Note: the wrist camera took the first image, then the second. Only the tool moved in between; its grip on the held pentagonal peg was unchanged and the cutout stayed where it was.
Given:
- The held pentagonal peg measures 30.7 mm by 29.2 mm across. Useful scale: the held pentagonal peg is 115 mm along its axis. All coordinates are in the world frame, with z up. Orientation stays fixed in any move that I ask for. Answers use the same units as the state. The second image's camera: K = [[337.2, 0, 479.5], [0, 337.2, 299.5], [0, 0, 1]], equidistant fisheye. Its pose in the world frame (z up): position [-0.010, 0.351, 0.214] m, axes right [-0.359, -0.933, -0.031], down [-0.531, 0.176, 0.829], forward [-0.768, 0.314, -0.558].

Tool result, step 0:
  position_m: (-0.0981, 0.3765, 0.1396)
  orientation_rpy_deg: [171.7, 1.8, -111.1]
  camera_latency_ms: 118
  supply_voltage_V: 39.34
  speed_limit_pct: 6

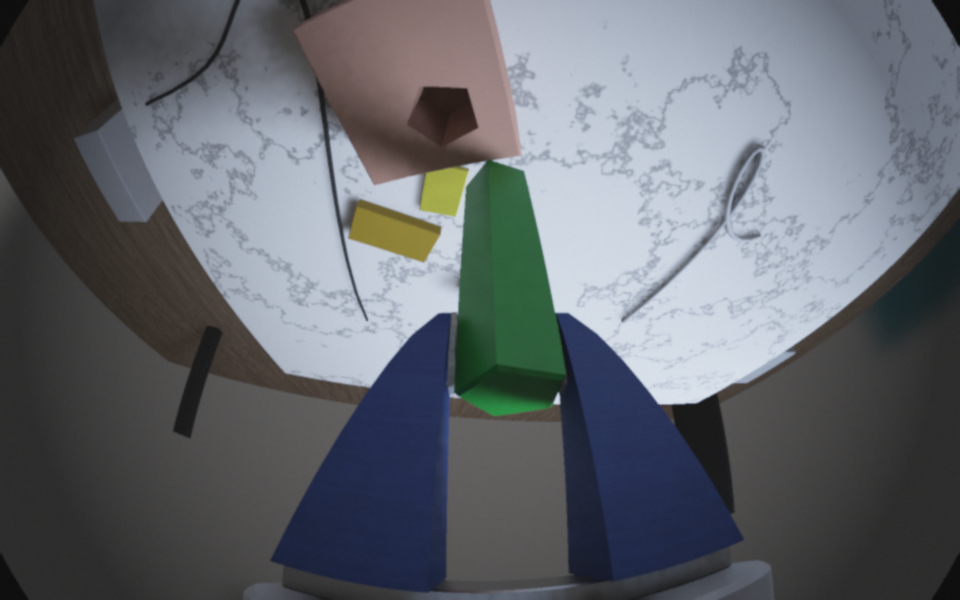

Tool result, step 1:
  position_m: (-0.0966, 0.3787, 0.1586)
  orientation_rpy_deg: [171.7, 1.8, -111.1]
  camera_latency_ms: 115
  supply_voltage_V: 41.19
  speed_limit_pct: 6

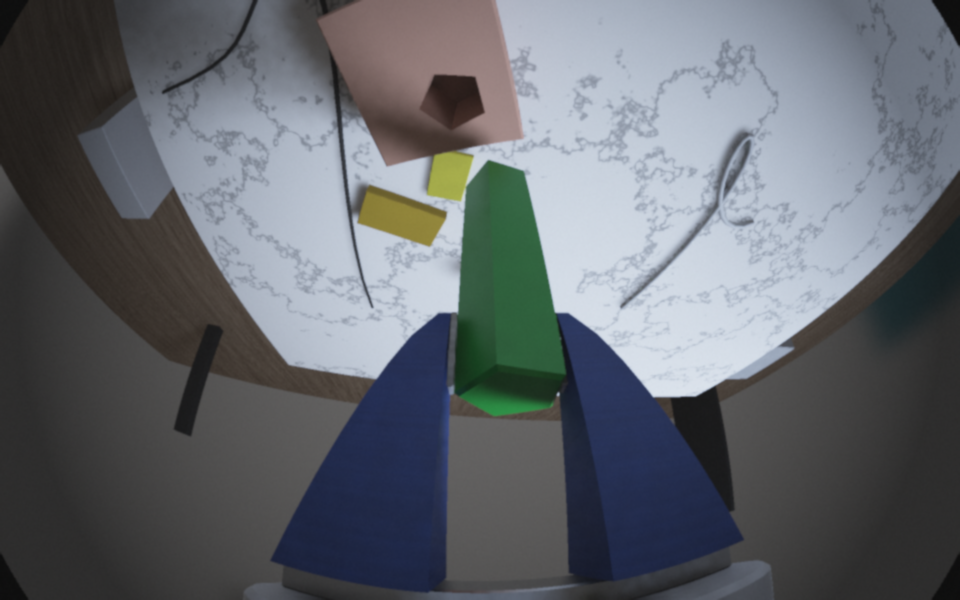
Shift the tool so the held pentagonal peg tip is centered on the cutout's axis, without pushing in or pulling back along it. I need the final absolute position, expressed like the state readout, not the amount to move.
(-0.0523, 0.3865, 0.1586)
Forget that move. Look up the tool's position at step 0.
(-0.0981, 0.3765, 0.1396)
